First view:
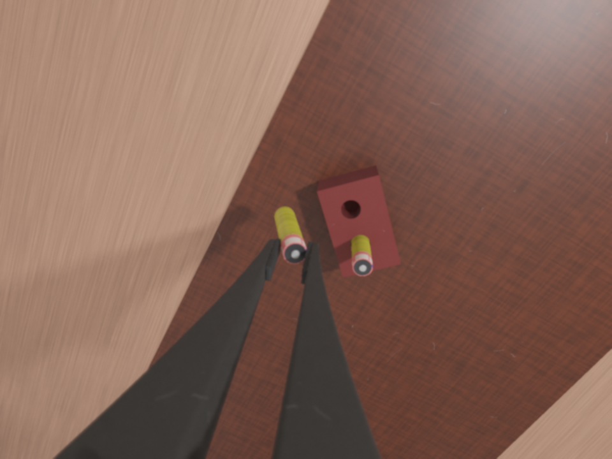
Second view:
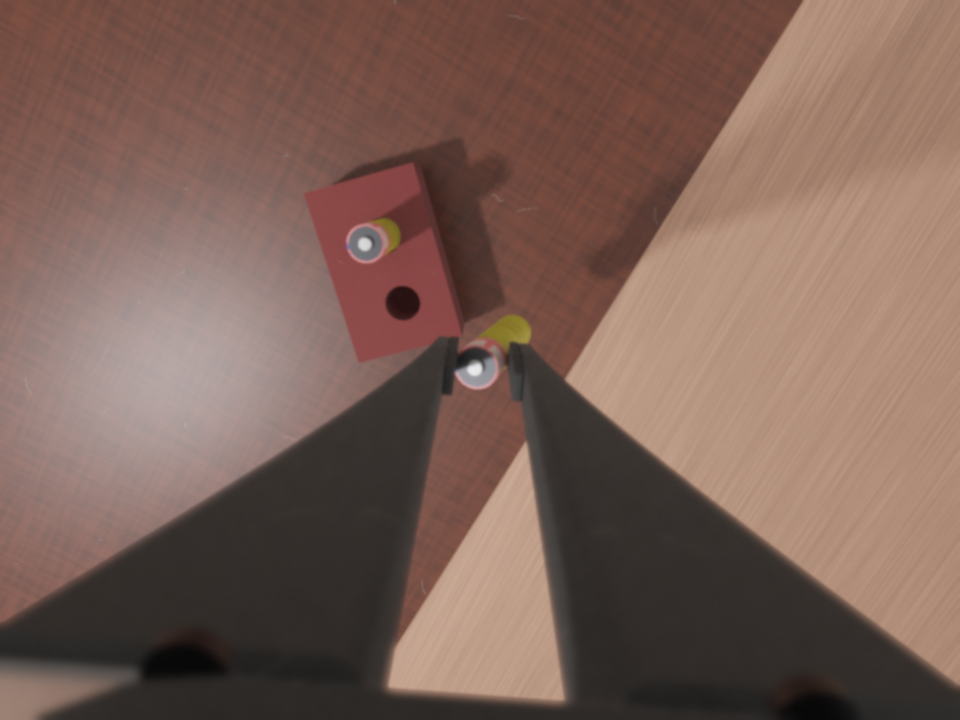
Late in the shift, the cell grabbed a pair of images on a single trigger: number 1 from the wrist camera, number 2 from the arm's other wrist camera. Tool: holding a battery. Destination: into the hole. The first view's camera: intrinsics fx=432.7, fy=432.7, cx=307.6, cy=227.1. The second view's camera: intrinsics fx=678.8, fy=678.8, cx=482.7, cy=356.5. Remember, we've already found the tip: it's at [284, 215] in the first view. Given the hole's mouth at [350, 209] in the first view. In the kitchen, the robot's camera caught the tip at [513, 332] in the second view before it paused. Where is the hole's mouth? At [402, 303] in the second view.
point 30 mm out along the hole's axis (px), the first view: [351, 229]
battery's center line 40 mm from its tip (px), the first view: [294, 249]
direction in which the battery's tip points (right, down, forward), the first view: [-0.15, -0.39, 0.91]
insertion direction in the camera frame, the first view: [0.07, -0.38, 0.92]
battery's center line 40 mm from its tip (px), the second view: [480, 363]
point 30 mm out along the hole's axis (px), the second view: [389, 321]
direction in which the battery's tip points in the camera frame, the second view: [0.24, -0.22, 0.95]
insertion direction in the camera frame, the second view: [0.01, -0.24, 0.97]
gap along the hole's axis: 22.5 mm
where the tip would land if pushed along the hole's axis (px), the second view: [510, 317]
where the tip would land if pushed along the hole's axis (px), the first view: [289, 201]

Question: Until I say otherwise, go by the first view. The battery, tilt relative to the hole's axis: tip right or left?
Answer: left
